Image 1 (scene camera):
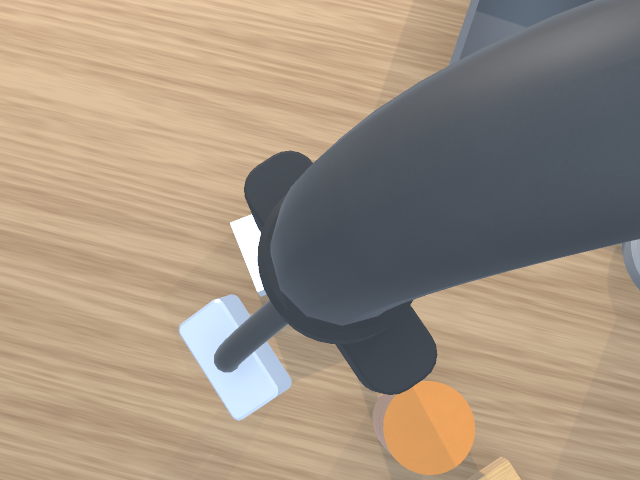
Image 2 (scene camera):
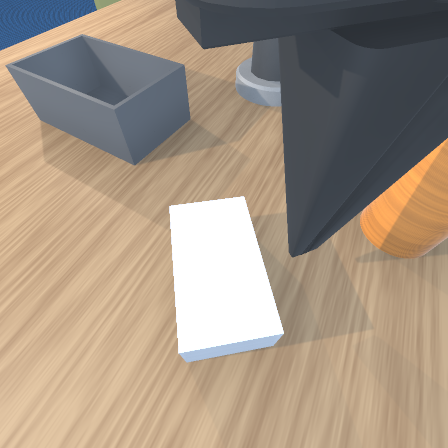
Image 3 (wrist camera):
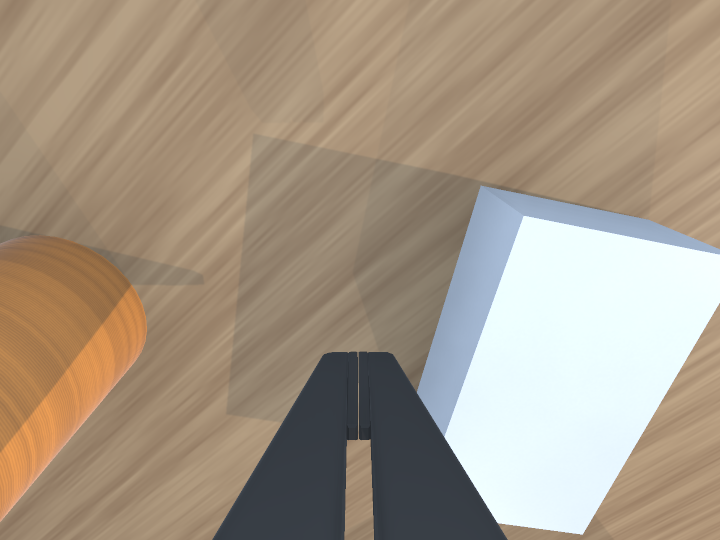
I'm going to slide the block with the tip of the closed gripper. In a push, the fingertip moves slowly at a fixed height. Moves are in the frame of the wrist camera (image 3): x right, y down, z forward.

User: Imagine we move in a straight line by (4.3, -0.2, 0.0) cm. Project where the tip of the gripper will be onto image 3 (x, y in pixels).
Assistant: (528, 350)

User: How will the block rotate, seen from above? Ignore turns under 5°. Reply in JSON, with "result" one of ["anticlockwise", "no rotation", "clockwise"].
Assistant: {"result": "clockwise"}
